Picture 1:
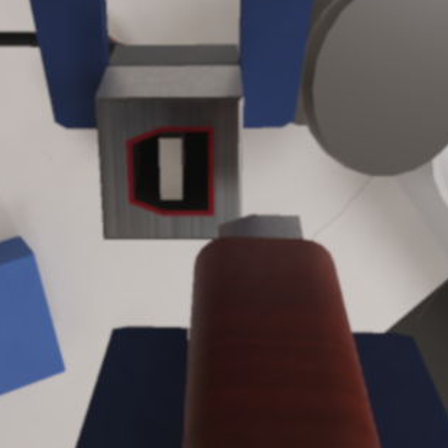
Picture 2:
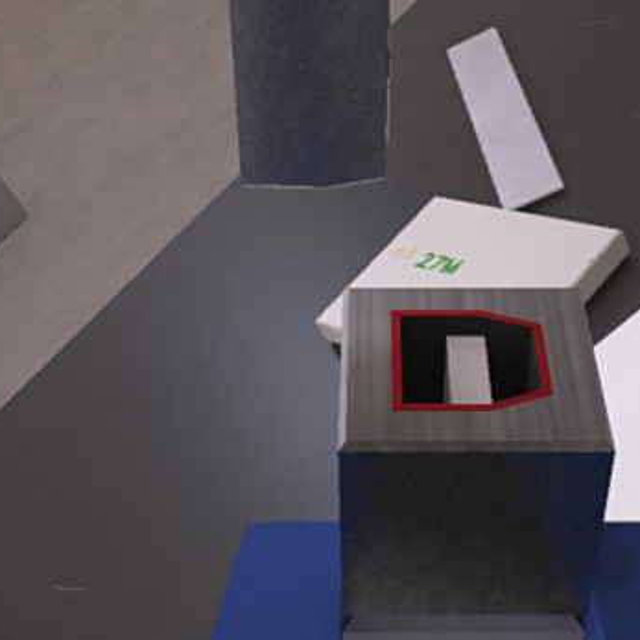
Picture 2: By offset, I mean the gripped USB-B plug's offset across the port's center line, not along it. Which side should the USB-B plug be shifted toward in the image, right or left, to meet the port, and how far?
Right, 8.4 mm

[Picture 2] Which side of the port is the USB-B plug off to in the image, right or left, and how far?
Left, 8.4 mm

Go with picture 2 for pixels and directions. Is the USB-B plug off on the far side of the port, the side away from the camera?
Yes

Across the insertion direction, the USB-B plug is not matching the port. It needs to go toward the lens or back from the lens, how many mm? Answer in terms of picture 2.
Toward the lens, 4.3 mm.

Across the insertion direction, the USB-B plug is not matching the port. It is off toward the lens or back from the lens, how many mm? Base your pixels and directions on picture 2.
Back from the lens, 4.3 mm.

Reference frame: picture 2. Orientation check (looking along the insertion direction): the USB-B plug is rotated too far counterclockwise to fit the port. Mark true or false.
False
